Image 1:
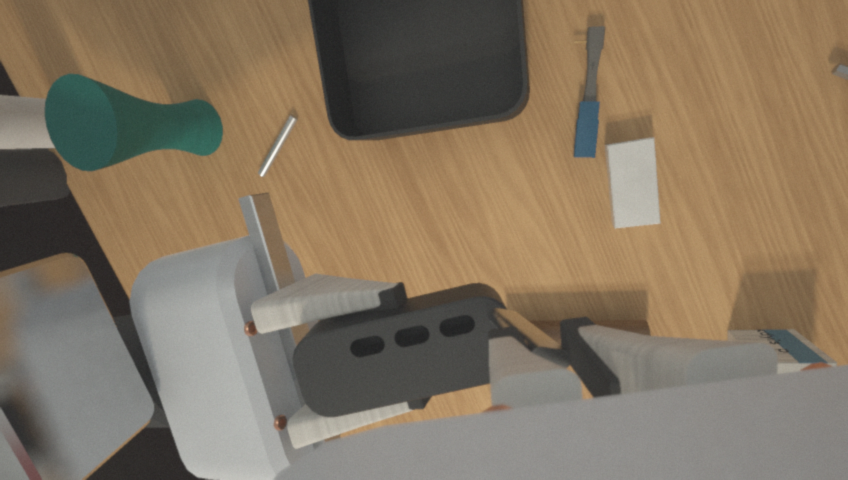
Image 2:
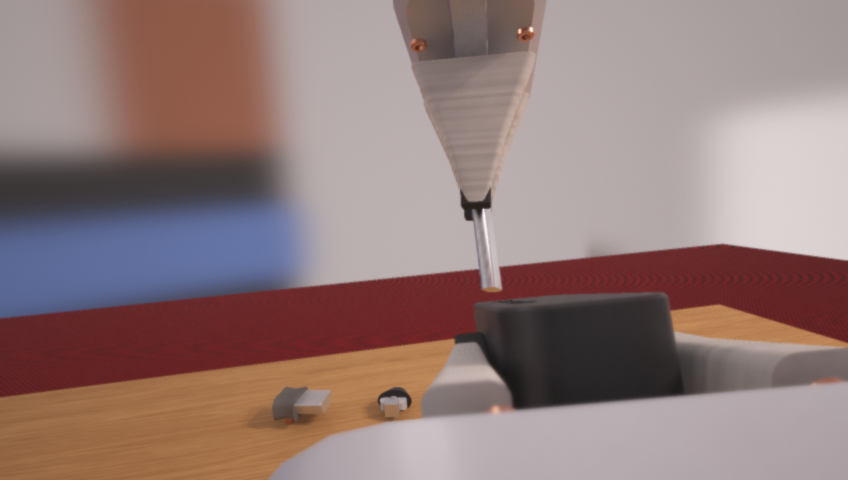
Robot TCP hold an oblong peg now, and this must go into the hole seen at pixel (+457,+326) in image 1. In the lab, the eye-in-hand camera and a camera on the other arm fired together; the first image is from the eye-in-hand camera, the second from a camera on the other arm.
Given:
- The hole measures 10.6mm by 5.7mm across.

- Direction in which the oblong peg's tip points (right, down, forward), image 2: [0.08, 0.95, -0.30]
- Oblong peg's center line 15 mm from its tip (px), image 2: x=485, y=241
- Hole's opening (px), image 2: x=502, y=301
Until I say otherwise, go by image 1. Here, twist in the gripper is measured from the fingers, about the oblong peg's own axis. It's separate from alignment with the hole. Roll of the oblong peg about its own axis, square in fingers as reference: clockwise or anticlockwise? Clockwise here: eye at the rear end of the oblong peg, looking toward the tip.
Clockwise
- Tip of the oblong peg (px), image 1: x=503, y=316
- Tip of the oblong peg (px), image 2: x=492, y=289
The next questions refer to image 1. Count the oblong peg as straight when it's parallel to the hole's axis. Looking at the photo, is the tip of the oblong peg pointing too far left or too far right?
It's pointing too far left.
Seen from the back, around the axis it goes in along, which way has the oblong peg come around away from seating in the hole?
Clockwise
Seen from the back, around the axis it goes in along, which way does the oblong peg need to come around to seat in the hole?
Counterclockwise
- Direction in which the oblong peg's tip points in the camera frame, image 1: [-0.13, -0.10, 0.99]
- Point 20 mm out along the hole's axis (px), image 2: x=493, y=226
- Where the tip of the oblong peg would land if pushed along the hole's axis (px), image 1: x=502, y=313
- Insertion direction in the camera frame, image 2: [0.09, 0.99, -0.14]
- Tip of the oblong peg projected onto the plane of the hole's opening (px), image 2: x=493, y=301
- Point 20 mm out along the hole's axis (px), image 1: x=460, y=353
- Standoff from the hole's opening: 3.4 mm
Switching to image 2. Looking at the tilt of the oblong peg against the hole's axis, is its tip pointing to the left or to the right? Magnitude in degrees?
1° right
